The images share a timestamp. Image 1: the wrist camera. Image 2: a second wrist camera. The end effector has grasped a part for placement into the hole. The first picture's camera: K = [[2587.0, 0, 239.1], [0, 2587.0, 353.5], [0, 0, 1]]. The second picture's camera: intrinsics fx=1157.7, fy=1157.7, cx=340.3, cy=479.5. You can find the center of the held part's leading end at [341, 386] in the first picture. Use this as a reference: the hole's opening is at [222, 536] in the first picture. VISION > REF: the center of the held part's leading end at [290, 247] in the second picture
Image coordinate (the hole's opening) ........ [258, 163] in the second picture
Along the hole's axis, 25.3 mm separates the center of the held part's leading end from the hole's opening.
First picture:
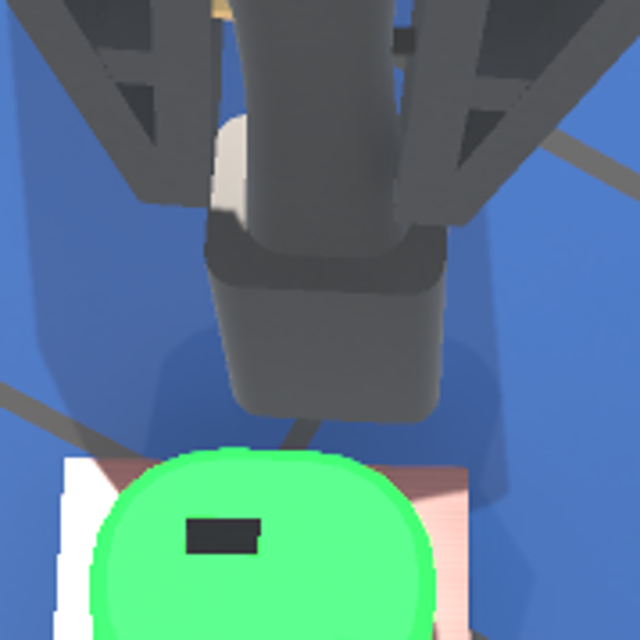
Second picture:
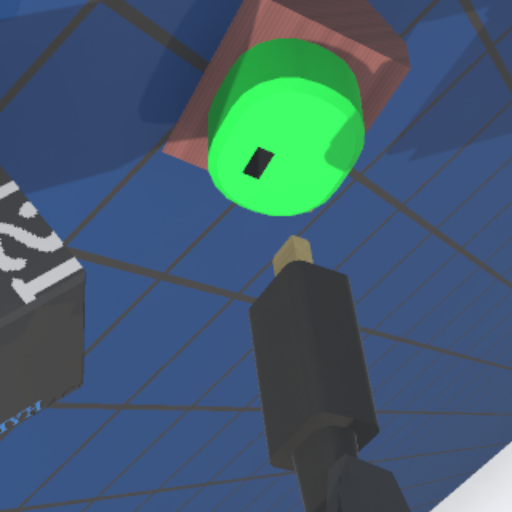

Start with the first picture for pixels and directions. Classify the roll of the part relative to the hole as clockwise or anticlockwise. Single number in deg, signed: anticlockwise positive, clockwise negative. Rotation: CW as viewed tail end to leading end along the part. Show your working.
Across its leading end, its midline runs from [306, 384] to [376, 388]
Matched to the hole, that would run from [306, 386] to [376, 386]
So it's rolled about 3° clockwise
Answer: -3
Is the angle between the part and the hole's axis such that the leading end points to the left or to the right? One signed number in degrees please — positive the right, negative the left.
+3
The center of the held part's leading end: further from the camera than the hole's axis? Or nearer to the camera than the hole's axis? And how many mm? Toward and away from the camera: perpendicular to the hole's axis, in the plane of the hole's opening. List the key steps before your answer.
The first picture: leading end at [341, 386], hole at [222, 536]
The second picture: leading end at [290, 247], hole at [258, 163]
Let g be the gap along the axis, d the offset away from the first picture's camera, and s the offset to the right in the first picture
s ≈ 7.5 mm
In the first picture it looks 8.8 mm out along the axis: 0.36 g + 0.93 d - 0.05 s = 8.8
In the second picture it looks 10.4 mm out along the axis: 0.61 g - 0.38 d - 0.69 s = 10.4
Solving: g = 25.5 mm, d = 0.0 mm
Answer: 0.0 mm
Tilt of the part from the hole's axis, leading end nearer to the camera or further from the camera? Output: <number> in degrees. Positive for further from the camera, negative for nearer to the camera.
+7
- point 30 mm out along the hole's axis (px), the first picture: [216, 350]
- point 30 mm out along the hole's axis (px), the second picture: [264, 311]
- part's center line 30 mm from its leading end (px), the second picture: [323, 445]
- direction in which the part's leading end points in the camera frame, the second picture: [-0.15, -0.85, 0.50]
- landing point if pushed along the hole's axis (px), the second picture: [282, 124]
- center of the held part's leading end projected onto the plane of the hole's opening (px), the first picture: [330, 538]
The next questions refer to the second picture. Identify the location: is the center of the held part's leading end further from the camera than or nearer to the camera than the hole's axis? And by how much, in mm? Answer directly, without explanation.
nearer, 6.5 mm
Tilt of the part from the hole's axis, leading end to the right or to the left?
left
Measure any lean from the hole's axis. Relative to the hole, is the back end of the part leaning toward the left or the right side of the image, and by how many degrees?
Toward the right side, 5 degrees
